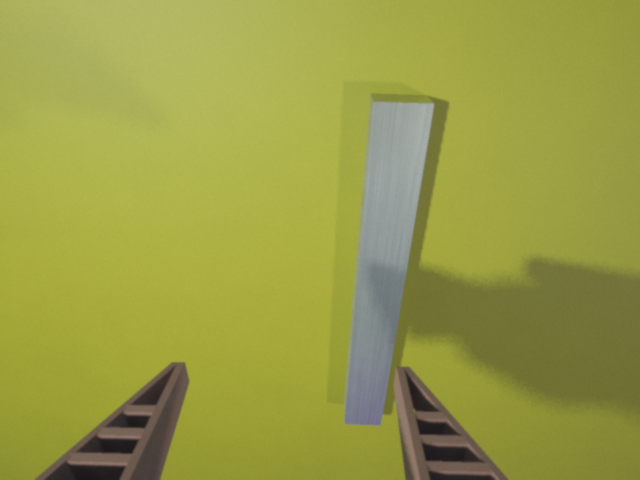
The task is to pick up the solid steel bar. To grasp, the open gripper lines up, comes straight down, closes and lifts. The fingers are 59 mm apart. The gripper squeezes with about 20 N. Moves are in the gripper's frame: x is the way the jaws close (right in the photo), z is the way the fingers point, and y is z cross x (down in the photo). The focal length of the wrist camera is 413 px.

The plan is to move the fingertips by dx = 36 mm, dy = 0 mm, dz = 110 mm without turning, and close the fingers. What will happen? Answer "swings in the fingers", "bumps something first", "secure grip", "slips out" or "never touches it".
swings in the fingers
